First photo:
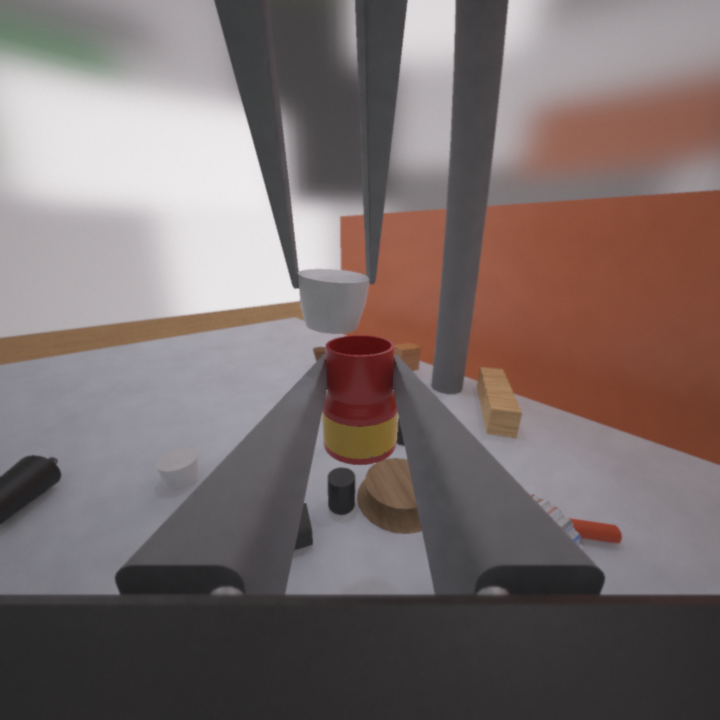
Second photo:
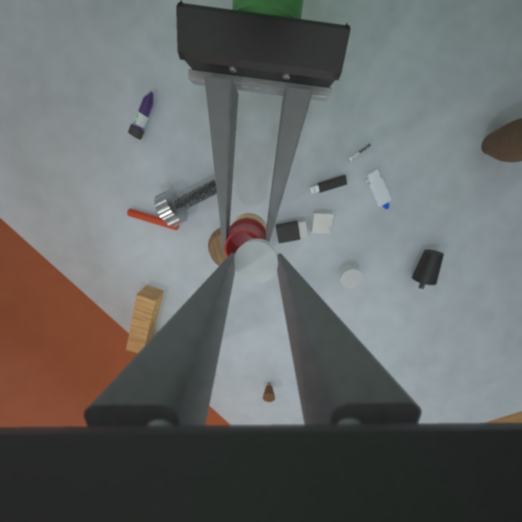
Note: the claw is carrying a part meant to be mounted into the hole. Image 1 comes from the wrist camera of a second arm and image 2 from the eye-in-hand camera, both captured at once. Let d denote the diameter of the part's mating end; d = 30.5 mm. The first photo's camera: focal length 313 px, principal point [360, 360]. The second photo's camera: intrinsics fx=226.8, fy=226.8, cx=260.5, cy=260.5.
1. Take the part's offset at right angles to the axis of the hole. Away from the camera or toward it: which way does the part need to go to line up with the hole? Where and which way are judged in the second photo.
away

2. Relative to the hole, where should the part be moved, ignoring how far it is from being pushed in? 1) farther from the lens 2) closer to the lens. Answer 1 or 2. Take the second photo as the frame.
1

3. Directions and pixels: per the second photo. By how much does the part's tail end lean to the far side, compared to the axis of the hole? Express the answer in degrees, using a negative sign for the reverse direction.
-3.6

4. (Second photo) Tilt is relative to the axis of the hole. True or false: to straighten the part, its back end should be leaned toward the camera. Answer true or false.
false

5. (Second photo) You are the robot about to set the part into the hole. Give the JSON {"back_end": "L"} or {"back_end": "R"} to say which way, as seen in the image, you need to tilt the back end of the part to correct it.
{"back_end": "R"}

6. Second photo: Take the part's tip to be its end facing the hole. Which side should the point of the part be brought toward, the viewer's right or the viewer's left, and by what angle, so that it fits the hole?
The viewer's left, 5.7°

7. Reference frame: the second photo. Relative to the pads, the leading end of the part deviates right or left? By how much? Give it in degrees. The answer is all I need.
7.7° right

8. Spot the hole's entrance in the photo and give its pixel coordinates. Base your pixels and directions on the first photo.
[360, 344]

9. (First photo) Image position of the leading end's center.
[331, 324]

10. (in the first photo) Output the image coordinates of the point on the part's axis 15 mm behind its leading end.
[333, 293]

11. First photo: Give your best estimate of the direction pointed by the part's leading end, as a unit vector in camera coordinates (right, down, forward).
[-0.09, 0.90, 0.42]

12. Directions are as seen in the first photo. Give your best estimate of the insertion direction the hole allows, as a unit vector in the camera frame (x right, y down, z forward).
[0.00, 0.94, 0.35]

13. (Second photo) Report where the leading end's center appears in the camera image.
[259, 253]

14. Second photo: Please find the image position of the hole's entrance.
[244, 249]

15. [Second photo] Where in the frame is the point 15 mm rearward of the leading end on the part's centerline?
[257, 259]

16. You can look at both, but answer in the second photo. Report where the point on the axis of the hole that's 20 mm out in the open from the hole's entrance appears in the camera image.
[241, 258]

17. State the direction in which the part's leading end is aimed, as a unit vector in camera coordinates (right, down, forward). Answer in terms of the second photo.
[0.12, -0.31, 0.94]

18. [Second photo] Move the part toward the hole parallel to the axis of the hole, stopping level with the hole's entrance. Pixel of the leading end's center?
[260, 249]

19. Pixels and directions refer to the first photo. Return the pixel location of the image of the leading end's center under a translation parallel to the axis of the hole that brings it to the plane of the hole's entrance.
[332, 345]

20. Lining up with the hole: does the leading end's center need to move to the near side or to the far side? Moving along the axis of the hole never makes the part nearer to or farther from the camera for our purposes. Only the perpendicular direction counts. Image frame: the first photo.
far side
